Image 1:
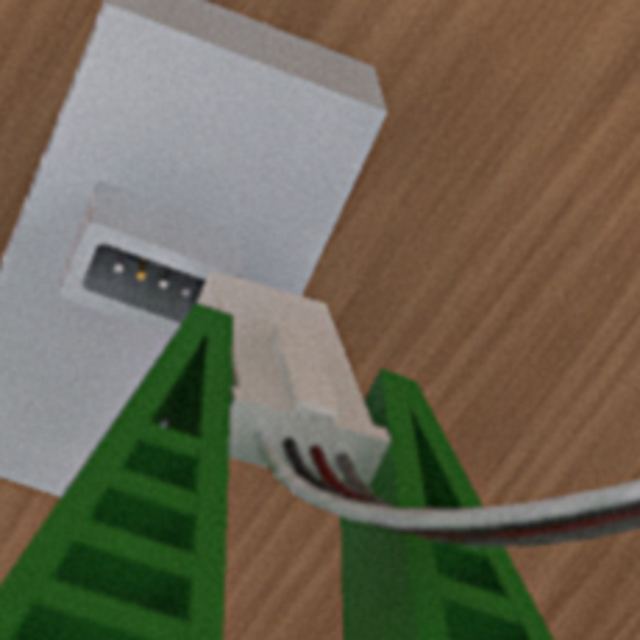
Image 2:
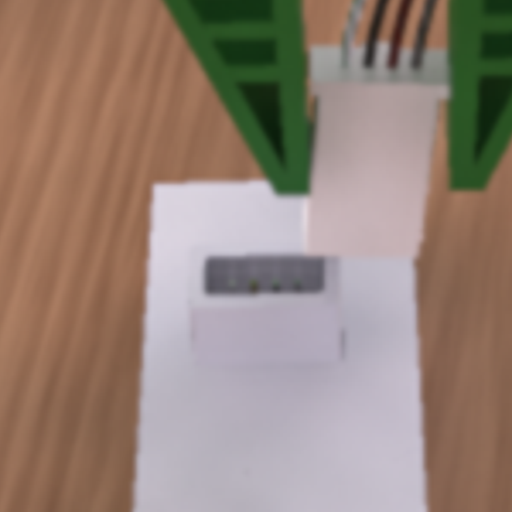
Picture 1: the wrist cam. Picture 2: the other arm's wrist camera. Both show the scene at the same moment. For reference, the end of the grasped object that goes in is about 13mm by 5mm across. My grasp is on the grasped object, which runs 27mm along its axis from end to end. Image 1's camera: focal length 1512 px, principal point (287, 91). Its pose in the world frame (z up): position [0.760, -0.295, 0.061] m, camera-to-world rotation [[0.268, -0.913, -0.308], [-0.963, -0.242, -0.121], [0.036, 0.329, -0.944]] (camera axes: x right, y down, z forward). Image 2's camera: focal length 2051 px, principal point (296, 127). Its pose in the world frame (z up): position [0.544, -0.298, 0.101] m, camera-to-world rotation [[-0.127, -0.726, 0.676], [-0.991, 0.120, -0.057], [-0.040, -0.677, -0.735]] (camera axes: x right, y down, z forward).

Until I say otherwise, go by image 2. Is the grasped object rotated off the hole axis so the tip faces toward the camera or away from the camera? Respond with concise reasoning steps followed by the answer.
If it were straight, the grasped object would be seen about 39° from end-on
It's seen about 43° from end-on
Its tail end leans 43 - 39 = 4° away from the camera, so its tip points toward the camera
Answer: Toward
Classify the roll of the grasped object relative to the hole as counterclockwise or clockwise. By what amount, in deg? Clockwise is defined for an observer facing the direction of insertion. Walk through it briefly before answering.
Across its tip, its midline runs from (303, 241) to (417, 244)
Matched to the hole, that would run from (303, 240) to (417, 244)
So it's rolled about 1° counterclockwise
Answer: Counterclockwise, 1°
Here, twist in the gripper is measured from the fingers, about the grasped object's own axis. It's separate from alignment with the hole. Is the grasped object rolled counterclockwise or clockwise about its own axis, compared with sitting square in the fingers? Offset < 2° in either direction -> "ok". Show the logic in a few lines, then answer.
Across its tip, its midline runs from (303, 241) to (417, 244)
Square in the fingers, that would run from (303, 240) to (417, 245)
So it's rolled about 1° counterclockwise
Answer: ok
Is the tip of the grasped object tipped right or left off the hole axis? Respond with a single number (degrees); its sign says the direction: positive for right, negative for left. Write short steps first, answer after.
Tip at (360, 242)
20 mm back along its center line: (374, 115)
If it were straight, that would be at (357, 123)
The difference has a component of 18.2 px right
At about 9.38 px/mm, that's 18.2 / 9.38 = 1.9 mm
Its tail end leans asin(1.9 / 20) = 5° that way, so its tip points left
Answer: -5
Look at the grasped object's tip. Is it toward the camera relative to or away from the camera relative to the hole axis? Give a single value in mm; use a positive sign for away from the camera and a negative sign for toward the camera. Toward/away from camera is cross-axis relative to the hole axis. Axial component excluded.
+2.4
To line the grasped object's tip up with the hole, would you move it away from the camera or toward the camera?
Toward
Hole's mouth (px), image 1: (151, 287)
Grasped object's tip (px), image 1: (260, 307)
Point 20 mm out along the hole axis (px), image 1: (140, 386)
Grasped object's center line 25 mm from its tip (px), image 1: (298, 433)
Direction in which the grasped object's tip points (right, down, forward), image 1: [-0.15, -0.31, 0.94]
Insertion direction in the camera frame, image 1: [-0.04, -0.33, 0.94]
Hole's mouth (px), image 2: (263, 274)
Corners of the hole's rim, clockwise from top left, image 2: (204, 256), (324, 253), (324, 292), (202, 295)
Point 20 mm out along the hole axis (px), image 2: (254, 156)
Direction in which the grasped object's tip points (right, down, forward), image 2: [-0.06, 0.72, 0.69]
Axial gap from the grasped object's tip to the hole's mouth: 1.7 mm
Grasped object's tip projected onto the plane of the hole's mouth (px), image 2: (360, 252)
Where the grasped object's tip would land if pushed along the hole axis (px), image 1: (260, 299)
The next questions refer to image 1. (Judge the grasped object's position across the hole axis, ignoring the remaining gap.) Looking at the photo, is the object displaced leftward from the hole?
No
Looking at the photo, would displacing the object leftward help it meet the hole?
Yes
